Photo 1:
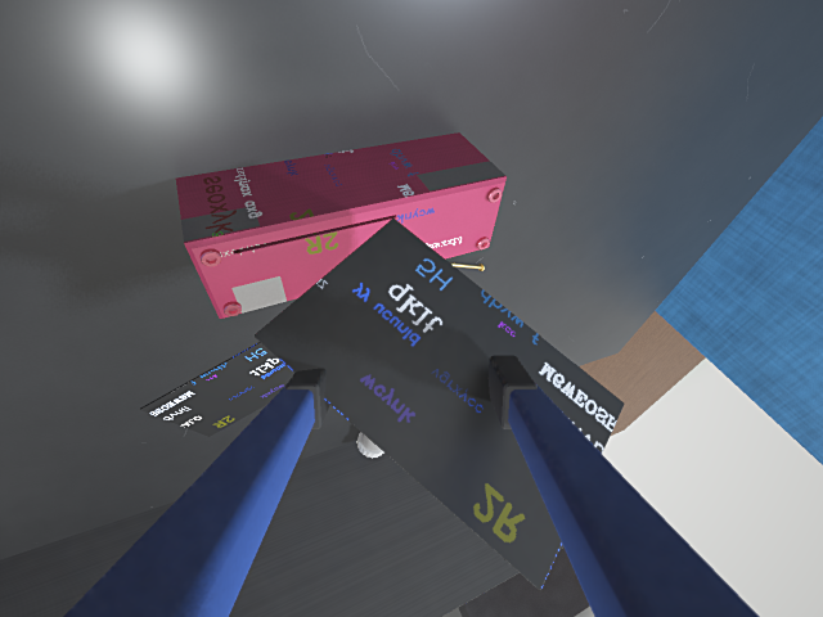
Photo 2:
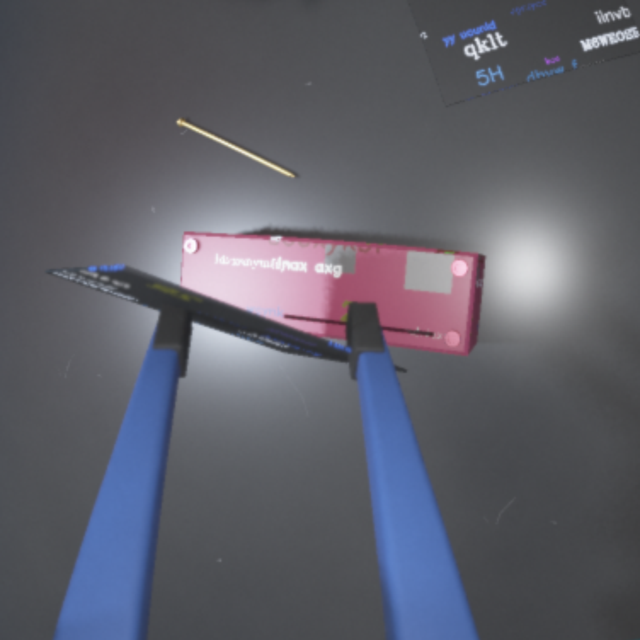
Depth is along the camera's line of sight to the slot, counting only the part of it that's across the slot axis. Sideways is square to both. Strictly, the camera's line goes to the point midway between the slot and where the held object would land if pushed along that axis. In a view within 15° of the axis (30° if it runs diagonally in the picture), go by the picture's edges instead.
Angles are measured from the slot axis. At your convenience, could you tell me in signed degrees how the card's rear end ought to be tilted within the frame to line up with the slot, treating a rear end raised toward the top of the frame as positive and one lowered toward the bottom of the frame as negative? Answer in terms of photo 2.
-29°

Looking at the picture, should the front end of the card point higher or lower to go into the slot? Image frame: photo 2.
higher

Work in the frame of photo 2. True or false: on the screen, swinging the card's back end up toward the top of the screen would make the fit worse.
True

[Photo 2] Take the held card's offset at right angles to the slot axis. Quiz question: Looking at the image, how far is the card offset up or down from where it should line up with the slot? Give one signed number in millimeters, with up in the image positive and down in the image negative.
-8.8 mm

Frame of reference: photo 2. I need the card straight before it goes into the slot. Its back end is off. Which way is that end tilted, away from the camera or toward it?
Away from the camera.
